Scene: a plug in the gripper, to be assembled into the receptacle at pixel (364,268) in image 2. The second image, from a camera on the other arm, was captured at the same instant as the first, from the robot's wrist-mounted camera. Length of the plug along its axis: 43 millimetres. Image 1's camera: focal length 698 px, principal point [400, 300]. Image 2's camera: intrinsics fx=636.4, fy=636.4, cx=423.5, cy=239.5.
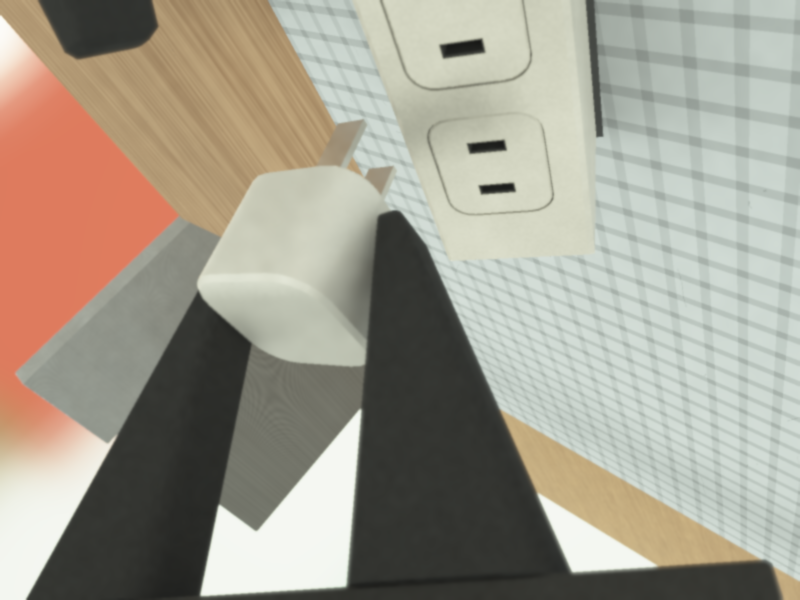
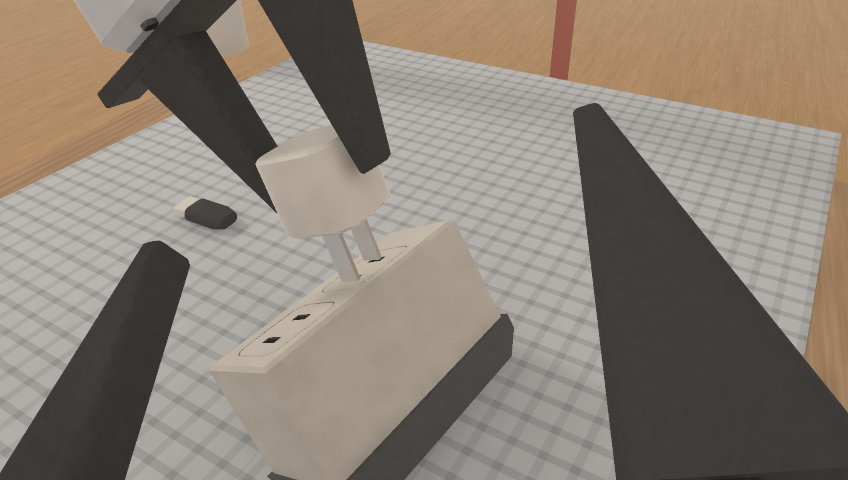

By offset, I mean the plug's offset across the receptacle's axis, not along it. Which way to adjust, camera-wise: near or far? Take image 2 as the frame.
Far.
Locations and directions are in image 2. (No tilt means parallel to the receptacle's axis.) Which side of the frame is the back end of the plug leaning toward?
Right
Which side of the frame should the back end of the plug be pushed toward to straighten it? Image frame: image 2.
Left
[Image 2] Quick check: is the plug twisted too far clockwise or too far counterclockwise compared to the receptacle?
counterclockwise
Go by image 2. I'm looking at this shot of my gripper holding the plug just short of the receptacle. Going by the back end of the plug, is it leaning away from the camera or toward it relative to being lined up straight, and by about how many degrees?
Toward the camera, 8°
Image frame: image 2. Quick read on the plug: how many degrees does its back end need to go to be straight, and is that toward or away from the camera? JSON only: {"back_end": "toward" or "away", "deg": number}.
{"back_end": "away", "deg": 8}
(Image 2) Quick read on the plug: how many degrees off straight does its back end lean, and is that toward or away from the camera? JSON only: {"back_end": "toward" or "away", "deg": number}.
{"back_end": "toward", "deg": 8}
